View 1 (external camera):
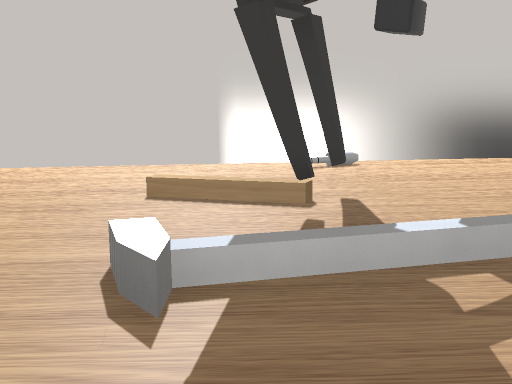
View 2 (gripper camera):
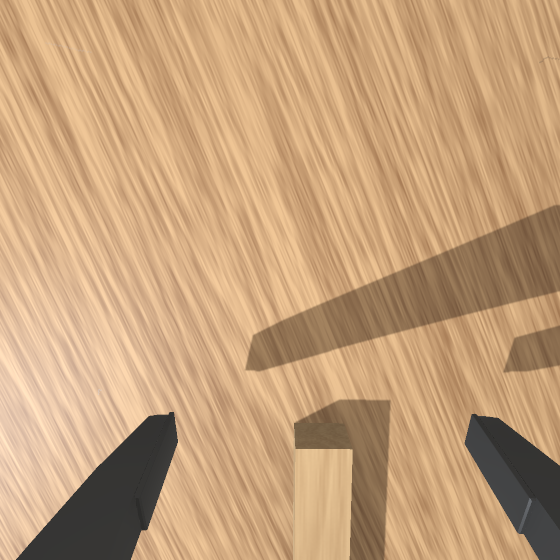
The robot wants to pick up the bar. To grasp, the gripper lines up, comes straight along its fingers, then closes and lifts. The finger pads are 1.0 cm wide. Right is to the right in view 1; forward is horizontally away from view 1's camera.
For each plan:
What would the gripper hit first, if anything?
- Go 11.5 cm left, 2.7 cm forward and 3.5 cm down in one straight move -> The table
